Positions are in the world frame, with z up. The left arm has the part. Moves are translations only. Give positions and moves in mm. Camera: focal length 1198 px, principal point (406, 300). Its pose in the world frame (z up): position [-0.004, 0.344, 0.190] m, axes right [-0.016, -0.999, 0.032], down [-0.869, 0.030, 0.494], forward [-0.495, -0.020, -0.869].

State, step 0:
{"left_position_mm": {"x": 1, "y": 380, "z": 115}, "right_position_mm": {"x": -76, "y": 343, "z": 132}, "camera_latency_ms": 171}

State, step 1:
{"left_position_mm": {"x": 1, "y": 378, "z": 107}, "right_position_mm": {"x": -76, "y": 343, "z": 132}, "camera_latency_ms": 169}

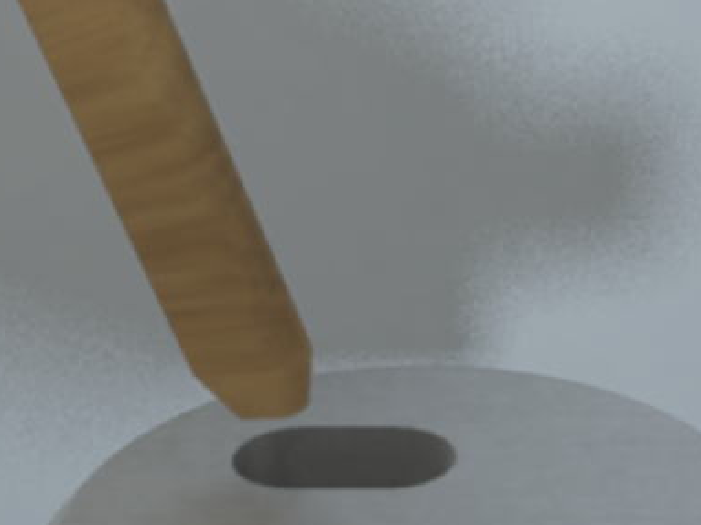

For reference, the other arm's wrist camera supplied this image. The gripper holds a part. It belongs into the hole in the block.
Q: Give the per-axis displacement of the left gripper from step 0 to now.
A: {"x": 0, "y": -2, "z": -8}
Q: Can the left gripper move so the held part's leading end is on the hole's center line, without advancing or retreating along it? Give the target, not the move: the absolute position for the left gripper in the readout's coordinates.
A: {"x": 1, "y": 373, "z": 107}
